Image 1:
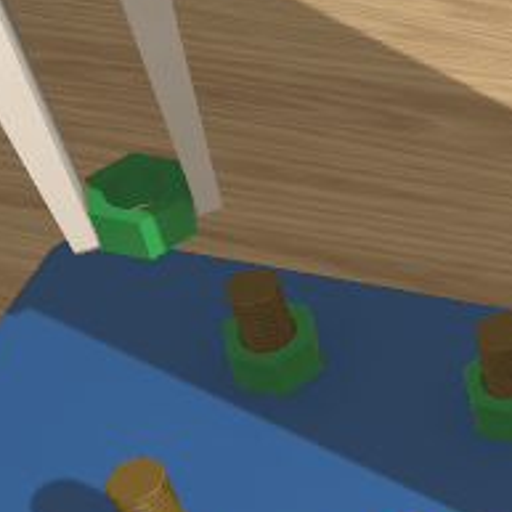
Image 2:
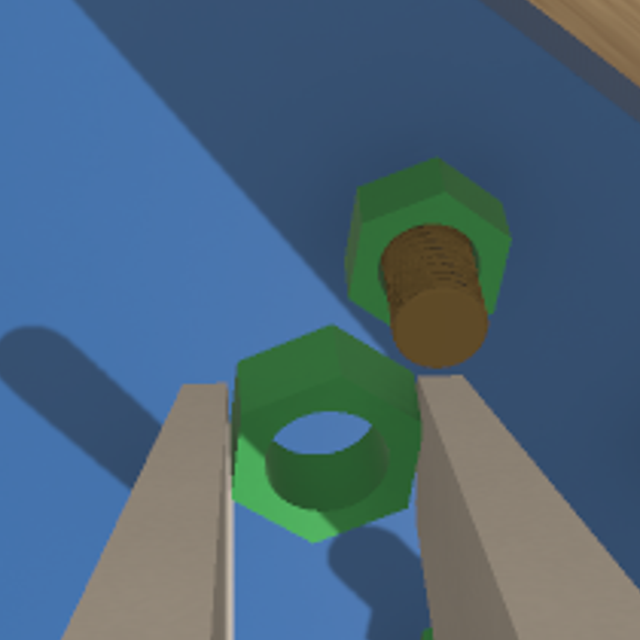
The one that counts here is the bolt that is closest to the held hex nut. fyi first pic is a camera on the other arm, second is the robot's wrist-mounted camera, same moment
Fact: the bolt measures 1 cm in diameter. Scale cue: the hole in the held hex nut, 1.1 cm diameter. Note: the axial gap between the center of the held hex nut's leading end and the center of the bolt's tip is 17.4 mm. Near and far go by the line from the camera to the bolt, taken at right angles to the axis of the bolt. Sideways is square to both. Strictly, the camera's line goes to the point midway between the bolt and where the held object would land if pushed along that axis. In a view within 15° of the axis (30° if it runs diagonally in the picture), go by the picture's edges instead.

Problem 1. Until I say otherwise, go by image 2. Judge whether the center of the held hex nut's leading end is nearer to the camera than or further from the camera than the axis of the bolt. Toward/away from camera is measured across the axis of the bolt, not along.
Nearer
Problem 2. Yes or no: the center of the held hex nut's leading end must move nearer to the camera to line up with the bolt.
No
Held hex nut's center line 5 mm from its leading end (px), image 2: [323, 439]
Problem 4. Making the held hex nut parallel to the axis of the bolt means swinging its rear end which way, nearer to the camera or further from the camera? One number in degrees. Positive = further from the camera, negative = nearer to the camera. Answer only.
-1
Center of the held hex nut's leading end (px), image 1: [148, 224]
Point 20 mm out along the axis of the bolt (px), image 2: [462, 447]
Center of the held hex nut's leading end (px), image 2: [318, 407]
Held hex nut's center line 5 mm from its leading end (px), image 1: [140, 202]
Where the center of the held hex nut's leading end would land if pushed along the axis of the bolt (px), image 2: [311, 307]
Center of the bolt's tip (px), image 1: [251, 284]
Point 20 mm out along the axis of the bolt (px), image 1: [223, 202]
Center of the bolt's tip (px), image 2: [440, 330]
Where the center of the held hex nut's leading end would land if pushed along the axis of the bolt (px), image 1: [176, 295]
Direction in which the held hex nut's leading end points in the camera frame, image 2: [-0.05, -0.60, 0.80]
